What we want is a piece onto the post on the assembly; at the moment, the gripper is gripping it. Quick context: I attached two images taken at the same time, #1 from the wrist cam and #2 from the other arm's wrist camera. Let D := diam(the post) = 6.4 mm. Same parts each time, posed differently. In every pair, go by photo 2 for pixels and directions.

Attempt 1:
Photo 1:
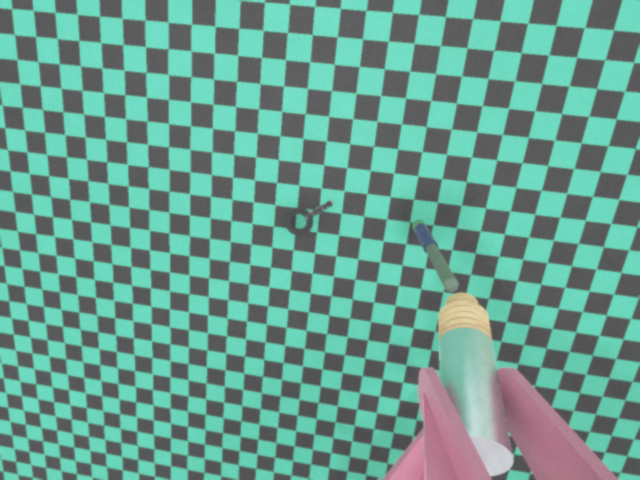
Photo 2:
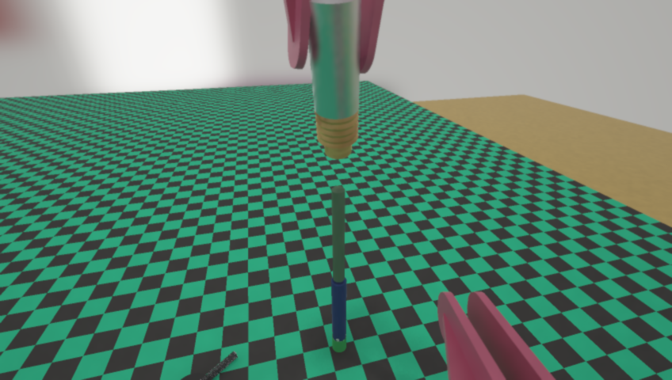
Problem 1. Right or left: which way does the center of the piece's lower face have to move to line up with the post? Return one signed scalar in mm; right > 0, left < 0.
-0.1

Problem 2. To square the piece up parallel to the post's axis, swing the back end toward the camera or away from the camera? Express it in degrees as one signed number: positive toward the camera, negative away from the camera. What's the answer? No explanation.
-18

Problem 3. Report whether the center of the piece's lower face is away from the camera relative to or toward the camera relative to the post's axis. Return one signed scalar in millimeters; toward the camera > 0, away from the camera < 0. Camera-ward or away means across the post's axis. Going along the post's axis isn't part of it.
0.1

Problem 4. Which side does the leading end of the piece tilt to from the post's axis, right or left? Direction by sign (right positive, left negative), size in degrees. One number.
1

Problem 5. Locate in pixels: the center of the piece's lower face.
(338, 151)

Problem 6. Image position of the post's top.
(338, 187)

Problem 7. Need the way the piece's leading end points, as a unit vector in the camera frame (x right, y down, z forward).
[0.02, 0.70, 0.71]

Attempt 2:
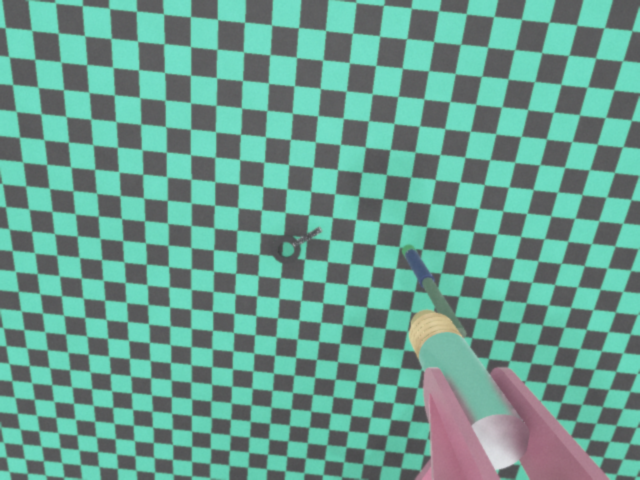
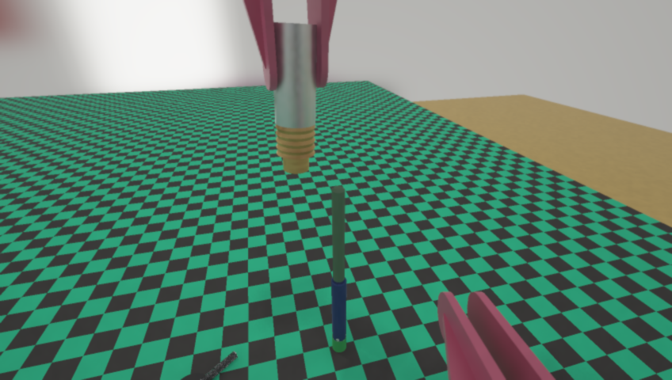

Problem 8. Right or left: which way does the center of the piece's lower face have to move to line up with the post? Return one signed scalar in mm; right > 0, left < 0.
19.2

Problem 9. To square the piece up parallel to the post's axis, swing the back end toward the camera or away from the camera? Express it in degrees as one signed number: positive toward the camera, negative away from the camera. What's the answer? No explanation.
1

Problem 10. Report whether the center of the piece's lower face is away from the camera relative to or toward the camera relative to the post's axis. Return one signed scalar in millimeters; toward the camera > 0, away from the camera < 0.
-5.4

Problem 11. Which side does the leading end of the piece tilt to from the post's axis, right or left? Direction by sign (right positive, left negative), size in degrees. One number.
-3

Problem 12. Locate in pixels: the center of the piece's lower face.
(296, 169)

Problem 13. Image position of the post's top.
(338, 187)

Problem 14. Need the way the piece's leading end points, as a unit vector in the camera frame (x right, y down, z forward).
[-0.05, 0.89, 0.45]

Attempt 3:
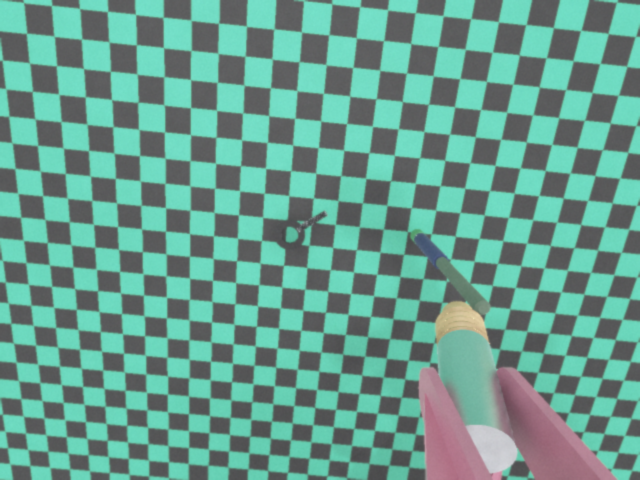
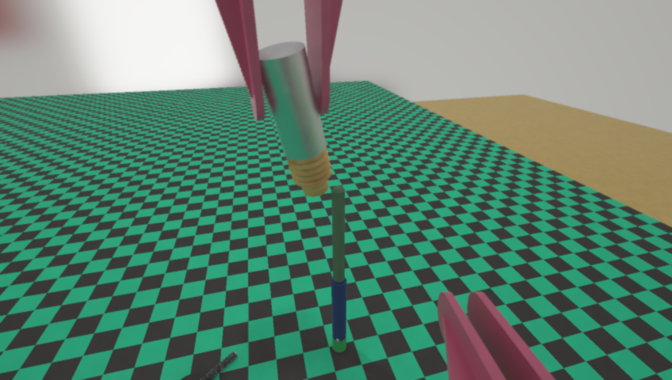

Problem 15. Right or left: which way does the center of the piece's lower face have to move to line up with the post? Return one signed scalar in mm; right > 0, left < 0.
10.3

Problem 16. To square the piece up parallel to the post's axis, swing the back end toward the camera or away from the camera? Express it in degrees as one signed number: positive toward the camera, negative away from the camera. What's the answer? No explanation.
-12

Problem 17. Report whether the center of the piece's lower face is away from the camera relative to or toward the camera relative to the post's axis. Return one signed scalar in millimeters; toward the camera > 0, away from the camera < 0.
4.3

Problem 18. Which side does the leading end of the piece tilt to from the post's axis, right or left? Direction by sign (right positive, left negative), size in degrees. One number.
9

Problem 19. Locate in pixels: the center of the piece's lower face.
(315, 188)

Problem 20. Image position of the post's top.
(338, 187)

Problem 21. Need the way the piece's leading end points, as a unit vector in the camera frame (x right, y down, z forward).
[0.15, 0.75, 0.64]

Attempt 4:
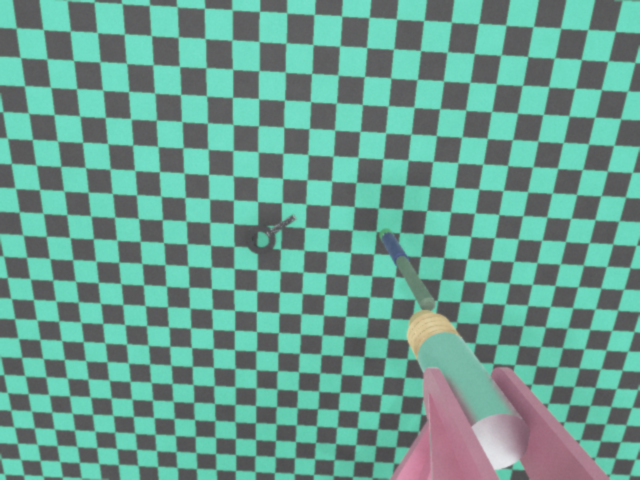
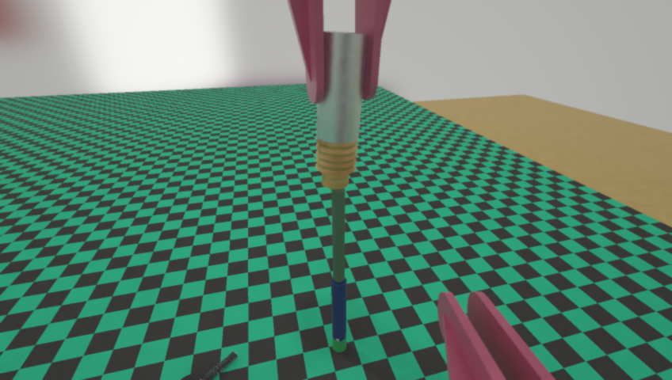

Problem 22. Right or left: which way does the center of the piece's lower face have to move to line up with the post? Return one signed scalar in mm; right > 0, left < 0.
1.5

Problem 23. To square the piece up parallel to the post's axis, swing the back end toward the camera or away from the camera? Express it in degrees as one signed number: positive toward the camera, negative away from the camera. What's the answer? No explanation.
0

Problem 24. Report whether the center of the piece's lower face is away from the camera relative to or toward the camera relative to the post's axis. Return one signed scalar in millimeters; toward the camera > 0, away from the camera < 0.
5.7

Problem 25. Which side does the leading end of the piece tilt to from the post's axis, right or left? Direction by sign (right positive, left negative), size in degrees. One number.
-3

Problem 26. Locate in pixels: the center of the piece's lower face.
(334, 183)

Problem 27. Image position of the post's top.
(338, 187)

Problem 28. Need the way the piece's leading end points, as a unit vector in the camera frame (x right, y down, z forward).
[-0.06, 0.88, 0.47]

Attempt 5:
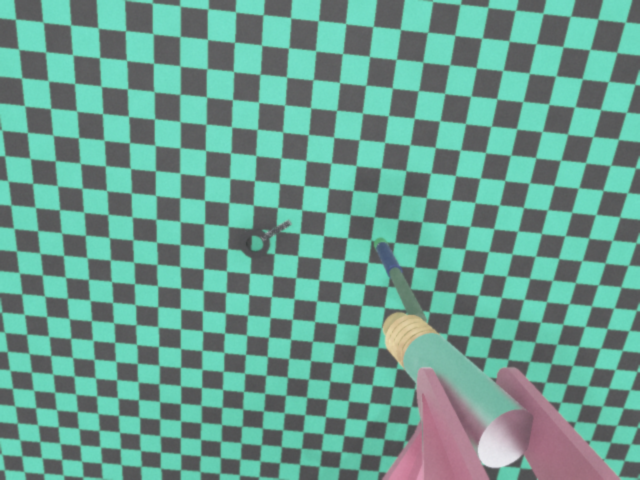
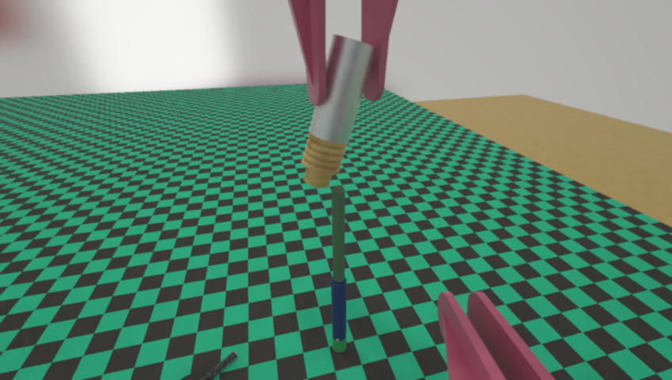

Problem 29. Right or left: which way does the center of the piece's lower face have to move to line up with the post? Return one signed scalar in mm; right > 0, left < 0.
10.0

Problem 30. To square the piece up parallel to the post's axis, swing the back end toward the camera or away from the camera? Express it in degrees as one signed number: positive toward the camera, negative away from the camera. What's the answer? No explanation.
5

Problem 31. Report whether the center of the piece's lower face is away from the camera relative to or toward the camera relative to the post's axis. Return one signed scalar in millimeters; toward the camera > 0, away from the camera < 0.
2.6

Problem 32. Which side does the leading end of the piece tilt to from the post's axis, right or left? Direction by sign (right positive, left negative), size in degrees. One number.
-16

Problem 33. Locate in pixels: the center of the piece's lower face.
(316, 182)

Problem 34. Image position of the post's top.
(338, 187)

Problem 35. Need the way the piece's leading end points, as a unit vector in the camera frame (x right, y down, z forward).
[-0.27, 0.89, 0.36]

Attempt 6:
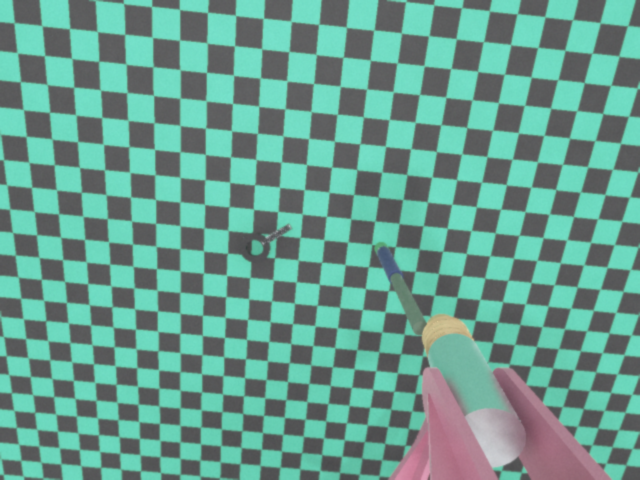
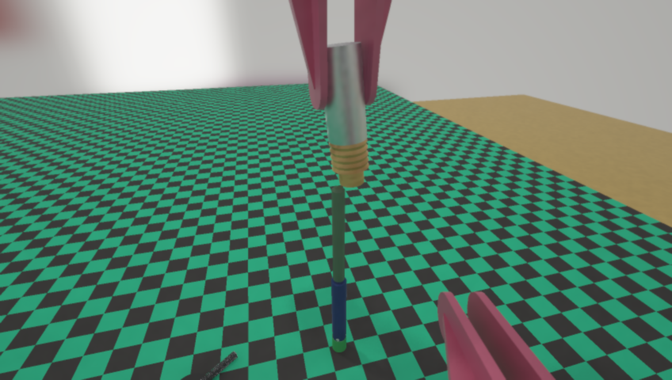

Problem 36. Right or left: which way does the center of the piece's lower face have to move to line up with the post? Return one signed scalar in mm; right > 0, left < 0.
-6.5

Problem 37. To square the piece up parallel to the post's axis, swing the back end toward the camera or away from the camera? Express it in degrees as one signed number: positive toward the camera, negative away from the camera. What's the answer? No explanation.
0

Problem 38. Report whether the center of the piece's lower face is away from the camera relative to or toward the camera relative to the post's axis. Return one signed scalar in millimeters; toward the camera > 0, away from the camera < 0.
-4.3

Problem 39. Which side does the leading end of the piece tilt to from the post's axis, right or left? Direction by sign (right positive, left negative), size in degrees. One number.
6

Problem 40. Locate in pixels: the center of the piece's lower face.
(351, 182)

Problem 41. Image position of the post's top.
(338, 187)

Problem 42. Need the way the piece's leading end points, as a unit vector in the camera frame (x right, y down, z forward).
[0.10, 0.88, 0.47]
